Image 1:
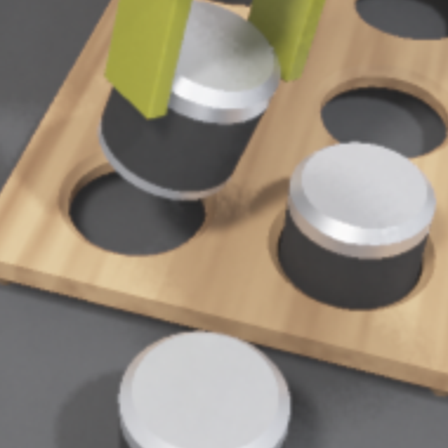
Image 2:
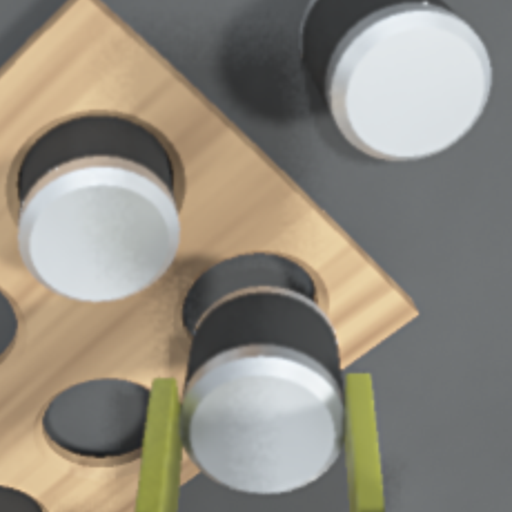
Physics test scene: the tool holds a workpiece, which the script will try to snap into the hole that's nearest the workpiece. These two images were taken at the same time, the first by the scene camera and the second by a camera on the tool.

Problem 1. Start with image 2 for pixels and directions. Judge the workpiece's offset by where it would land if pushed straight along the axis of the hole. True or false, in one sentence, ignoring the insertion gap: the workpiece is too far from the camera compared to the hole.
False, it is not too far from the camera.
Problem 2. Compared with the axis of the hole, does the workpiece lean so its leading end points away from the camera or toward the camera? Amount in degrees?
Away, 13°
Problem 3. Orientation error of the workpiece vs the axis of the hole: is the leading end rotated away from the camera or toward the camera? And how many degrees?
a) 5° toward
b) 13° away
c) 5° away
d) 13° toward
b
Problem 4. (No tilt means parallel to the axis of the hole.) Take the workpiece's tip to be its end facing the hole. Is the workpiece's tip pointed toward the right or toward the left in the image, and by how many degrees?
Toward the right, 9°
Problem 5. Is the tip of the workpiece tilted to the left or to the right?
The tip is tilted to the right.
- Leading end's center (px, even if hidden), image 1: x=164, y=151
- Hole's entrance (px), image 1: x=137, y=198
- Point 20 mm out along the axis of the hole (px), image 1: x=138, y=124
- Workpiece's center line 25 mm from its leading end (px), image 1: x=205, y=56
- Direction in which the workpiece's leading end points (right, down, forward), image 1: [-0.27, 0.65, 0.71]
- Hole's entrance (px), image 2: x=252, y=315
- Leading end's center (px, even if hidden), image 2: x=264, y=347
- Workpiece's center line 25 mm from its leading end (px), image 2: x=262, y=425
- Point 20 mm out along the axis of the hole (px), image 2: x=270, y=381
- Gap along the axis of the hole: 19 mm
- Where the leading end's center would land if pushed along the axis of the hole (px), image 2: x=248, y=286
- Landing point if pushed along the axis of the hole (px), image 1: x=161, y=219
